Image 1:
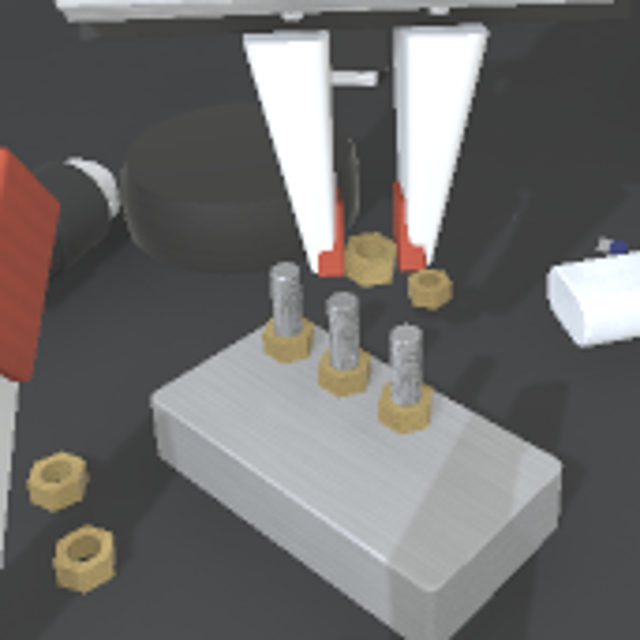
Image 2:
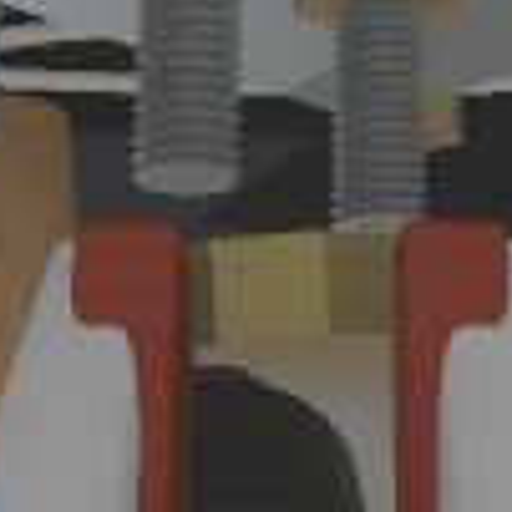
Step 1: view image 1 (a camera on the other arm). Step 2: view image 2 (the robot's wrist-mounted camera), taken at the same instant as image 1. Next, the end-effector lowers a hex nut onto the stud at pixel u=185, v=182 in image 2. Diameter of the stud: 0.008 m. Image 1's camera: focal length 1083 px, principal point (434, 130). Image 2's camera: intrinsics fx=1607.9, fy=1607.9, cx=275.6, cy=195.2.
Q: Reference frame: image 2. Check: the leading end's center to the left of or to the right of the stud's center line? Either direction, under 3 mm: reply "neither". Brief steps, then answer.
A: Leading end at (287, 240), stud at (185, 182)
Gap along the axis ≈ 5.4 mm
Pushed straight on, it lands at (287, 163)
Its miss has a component of 101.7 px to the right
Scale that way ≈ 14.05 px/mm
Offset = 101.7 / 14.05 = 7.2 mm
=> right
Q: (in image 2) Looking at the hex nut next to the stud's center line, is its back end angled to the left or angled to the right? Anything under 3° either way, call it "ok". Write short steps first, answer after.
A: Leading end at (287, 240)
10 mm back along its center line: (297, 386)
If it were straight, that would be at (286, 385)
The difference has a component of 11.5 px to the right
At about 14.78 px/mm, that's 11.5 / 14.78 = 0.8 mm
Its back end leans asin(0.8 / 10) = 5° that way, so its leading end points to the left
=> right
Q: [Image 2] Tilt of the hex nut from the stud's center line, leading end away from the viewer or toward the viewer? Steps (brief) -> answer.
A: If it were straight, the hex nut would be seen about 78° from end-on
It's seen about 85° from end-on
Its back end leans 85 - 78 = 7° away from the viewer, so its leading end points toward the viewer
=> toward
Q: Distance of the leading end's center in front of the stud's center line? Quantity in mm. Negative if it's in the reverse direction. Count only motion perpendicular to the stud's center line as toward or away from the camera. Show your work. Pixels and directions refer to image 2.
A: Image 2: leading end at (287, 240), stud at (185, 182)
Image 1: leading end at (369, 269), stud at (342, 300)
Let g be the gap along the axis, d the offset away from image 2's camera, and s the offset to the right in image 2
s ≈ 7.2 mm
In image 2 it looks 3.8 mm out along the axis: 0.97 g + 0.25 d - 0.01 s = 3.8
In image 1 it looks 7.7 mm out along the axis: 0.82 g - 0.57 d - 0.01 s = 7.7
Solving: g = 5.5 mm, d = -5.8 mm
=> 5.8
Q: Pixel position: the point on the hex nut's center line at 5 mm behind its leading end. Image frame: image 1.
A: (370, 254)
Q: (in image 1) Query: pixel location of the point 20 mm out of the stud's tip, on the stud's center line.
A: (340, 234)
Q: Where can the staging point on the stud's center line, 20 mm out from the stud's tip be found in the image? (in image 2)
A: (180, 460)
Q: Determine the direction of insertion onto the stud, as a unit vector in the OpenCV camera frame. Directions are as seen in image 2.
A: [0.01, -0.97, 0.24]
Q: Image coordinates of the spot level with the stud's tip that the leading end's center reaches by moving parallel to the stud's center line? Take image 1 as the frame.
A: (369, 286)
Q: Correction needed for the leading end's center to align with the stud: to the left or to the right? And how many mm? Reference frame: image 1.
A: left, 7.2 mm
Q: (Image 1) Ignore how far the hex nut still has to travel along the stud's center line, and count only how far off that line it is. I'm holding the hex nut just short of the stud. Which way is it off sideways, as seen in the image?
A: Right.
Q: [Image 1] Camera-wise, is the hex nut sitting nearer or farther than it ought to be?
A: farther
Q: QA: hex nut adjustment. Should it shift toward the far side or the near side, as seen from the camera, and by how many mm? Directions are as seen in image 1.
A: Near side, 5.7 mm
